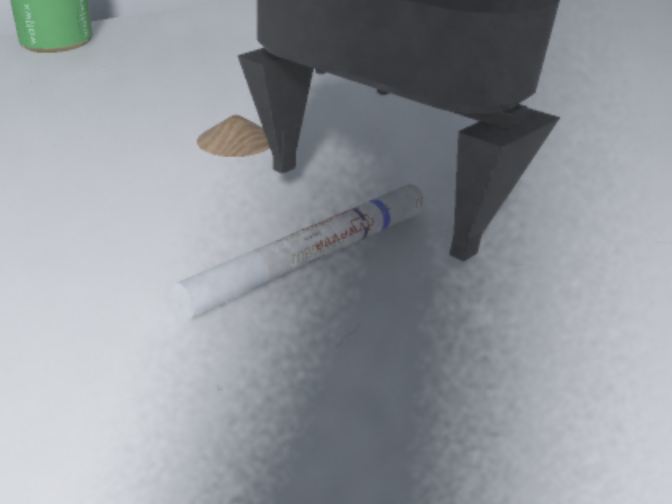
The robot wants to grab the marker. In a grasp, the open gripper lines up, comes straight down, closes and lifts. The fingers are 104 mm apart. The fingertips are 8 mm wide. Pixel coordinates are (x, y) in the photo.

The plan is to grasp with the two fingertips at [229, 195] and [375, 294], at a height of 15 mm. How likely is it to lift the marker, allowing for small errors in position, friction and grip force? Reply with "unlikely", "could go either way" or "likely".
unlikely
